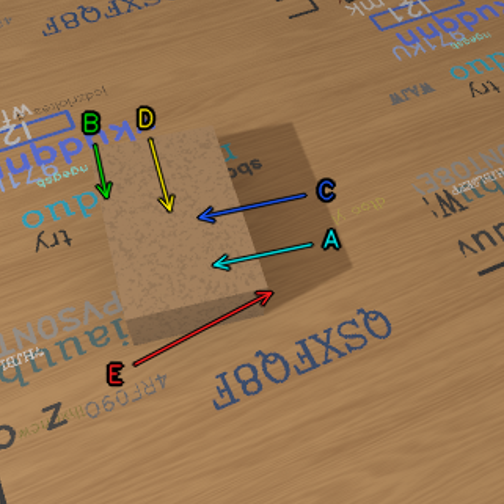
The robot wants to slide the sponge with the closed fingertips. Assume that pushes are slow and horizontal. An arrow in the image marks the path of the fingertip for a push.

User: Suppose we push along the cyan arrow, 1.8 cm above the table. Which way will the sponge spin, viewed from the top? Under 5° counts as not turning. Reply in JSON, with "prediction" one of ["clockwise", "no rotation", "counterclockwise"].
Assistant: {"prediction": "clockwise"}
